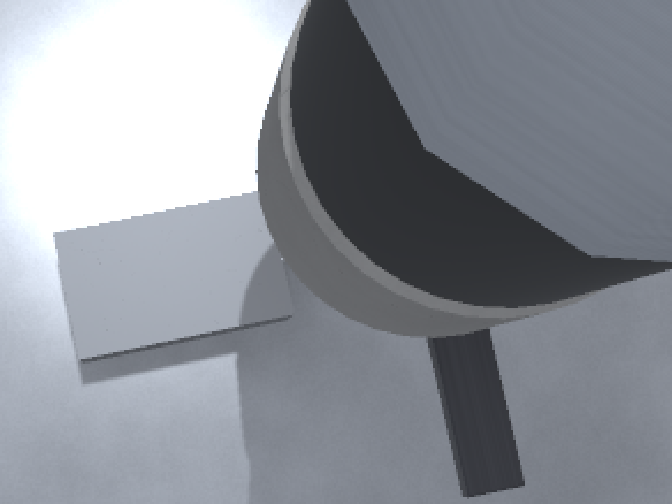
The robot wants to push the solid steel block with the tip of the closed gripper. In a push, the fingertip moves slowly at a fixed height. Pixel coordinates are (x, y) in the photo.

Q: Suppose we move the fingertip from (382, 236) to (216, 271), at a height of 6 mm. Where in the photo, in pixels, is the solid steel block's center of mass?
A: (172, 278)

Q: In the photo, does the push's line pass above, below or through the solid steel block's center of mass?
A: Through it

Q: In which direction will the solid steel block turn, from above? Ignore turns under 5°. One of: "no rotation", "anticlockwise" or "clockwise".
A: no rotation
